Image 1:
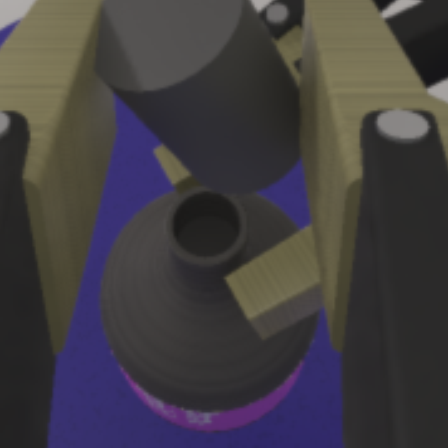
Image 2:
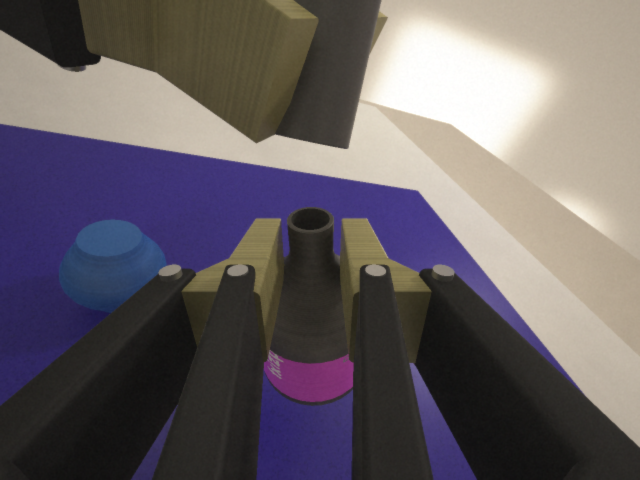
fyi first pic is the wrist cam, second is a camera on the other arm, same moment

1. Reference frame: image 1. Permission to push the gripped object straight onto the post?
Not yet. Tilt the gripped object's tail end 21° right, pivoting on its leading end. Shift the gripped object 6.9 mm left and 3.8 mm closer to the camera. Then guide it straight on.
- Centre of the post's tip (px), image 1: (206, 223)
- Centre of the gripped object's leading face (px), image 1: (246, 132)
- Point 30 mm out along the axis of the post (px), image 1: (201, 150)
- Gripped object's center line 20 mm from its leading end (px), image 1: (195, 62)
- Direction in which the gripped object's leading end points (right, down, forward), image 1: [0.35, 0.54, 0.77]
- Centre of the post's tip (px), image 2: (310, 218)
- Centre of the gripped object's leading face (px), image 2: (306, 140)
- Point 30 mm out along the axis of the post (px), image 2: (307, 124)
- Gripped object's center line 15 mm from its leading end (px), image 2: (318, 72)
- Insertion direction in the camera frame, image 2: [0.01, 0.79, 0.61]
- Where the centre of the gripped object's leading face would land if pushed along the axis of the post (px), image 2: (309, 232)
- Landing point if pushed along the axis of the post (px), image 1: (243, 204)

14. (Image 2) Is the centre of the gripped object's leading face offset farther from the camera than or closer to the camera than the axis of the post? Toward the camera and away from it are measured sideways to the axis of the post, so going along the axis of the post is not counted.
Closer

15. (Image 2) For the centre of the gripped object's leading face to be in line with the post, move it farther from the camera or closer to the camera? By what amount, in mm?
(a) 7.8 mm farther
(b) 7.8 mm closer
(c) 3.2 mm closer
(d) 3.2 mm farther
a
